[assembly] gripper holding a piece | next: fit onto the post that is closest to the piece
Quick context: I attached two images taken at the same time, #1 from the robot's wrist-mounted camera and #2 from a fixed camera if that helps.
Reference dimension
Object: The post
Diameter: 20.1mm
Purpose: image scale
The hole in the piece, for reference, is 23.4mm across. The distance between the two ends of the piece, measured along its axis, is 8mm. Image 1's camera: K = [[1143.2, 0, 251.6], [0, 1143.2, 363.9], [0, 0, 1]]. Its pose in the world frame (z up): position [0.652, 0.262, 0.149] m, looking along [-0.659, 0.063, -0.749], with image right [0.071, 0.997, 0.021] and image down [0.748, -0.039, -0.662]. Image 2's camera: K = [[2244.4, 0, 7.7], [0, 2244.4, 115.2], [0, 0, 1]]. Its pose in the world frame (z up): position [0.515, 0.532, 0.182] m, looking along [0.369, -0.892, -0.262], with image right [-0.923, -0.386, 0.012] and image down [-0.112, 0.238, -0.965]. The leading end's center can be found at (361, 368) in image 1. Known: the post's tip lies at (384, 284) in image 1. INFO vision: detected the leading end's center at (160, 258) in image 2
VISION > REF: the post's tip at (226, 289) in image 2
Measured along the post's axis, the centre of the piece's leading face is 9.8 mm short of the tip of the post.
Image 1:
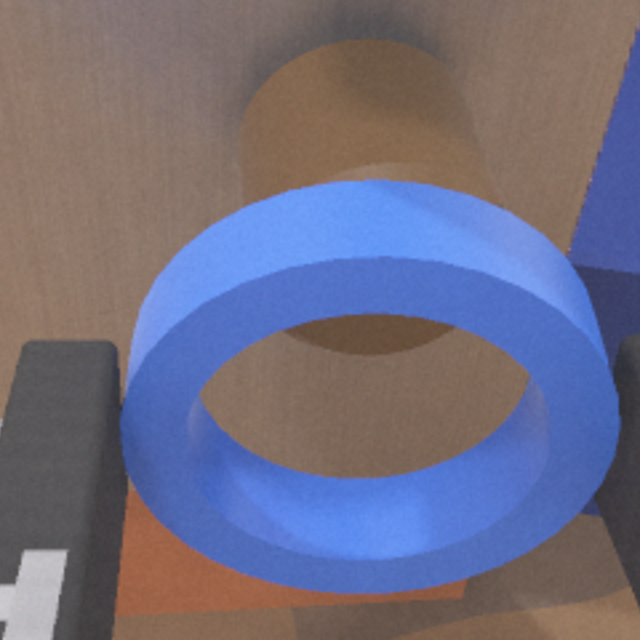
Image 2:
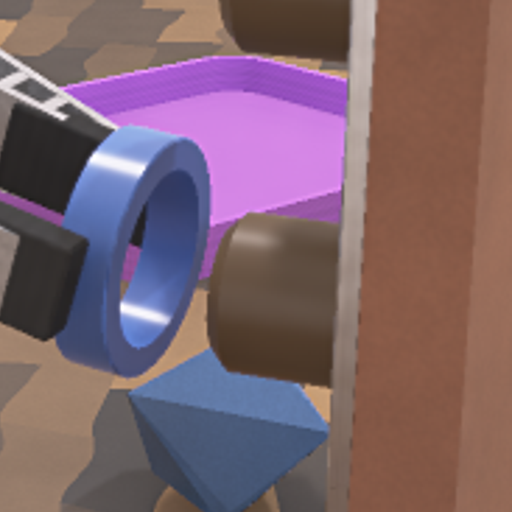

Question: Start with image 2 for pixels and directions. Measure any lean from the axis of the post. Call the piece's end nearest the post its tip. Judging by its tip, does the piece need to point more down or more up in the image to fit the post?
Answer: up

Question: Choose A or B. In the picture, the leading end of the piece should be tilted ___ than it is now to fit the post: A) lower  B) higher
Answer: B

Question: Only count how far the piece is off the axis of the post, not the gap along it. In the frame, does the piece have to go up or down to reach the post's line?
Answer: It has to go down in the frame.

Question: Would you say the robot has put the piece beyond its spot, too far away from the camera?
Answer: Yes

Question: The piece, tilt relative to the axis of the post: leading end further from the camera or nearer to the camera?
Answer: Nearer

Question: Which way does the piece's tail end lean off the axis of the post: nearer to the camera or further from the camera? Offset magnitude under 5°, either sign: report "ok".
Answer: ok
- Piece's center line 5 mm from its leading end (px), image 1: (364, 421)
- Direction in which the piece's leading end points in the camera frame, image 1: [0.03, -0.69, 0.72]
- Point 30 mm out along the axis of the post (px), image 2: (4, 257)
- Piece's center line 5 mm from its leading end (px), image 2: (125, 249)
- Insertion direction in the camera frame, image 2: [0.92, 0.11, -0.37]
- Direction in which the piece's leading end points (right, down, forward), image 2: [0.87, 0.21, -0.44]
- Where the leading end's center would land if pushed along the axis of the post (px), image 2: (234, 269)
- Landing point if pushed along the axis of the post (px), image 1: (343, 269)

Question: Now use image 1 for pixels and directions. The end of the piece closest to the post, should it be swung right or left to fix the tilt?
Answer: It should be swung left.

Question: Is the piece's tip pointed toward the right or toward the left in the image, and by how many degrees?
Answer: Toward the right, 5°

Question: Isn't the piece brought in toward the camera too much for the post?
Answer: Yes

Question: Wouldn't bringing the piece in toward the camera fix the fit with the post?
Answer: No
